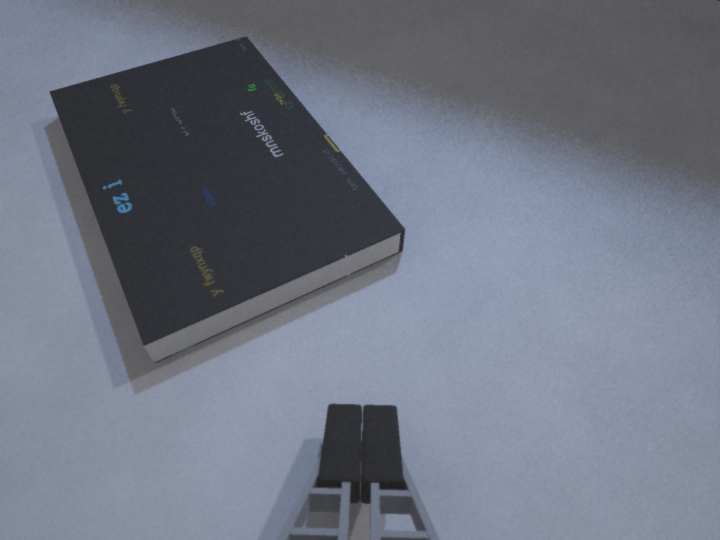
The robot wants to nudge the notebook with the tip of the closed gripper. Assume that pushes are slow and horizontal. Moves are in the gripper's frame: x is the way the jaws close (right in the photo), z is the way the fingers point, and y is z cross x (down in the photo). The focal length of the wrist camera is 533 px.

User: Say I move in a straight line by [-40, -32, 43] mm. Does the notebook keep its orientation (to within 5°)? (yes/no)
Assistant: yes

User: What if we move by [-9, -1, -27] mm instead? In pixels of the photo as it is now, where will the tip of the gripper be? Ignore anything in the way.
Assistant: [323, 472]

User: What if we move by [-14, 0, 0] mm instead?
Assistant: [315, 413]
